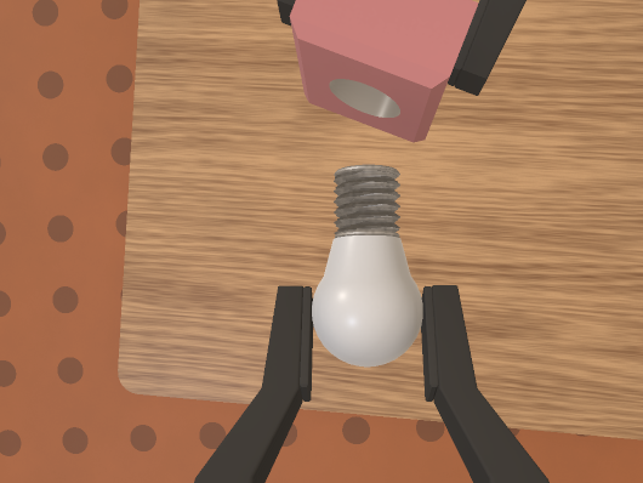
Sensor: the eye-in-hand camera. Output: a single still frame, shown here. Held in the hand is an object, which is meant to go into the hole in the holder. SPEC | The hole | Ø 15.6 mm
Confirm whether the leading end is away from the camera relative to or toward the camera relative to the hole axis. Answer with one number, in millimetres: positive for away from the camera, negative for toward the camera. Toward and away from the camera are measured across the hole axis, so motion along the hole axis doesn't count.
2
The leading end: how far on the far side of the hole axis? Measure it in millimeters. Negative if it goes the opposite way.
2
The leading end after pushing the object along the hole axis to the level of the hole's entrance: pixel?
[389, 113]
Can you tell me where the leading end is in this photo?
[366, 171]
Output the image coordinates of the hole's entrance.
[364, 99]
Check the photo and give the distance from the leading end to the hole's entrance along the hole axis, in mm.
13 mm
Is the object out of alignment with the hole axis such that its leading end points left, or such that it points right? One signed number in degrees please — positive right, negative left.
-21.5
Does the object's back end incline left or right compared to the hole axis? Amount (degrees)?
right, 21.5°
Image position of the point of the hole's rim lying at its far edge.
[360, 111]
